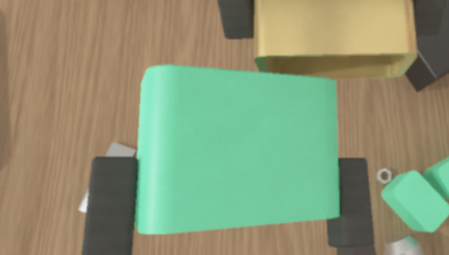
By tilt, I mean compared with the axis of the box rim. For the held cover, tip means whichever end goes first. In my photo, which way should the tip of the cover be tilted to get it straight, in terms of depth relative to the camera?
Away from the camera
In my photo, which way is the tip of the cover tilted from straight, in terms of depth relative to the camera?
Toward the camera
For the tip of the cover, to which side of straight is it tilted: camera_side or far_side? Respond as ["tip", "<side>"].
["tip", "camera_side"]
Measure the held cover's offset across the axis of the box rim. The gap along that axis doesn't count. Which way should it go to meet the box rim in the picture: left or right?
Right
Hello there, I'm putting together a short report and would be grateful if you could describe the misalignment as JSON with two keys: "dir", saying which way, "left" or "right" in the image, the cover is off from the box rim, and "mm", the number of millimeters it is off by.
{"dir": "left", "mm": 20.1}
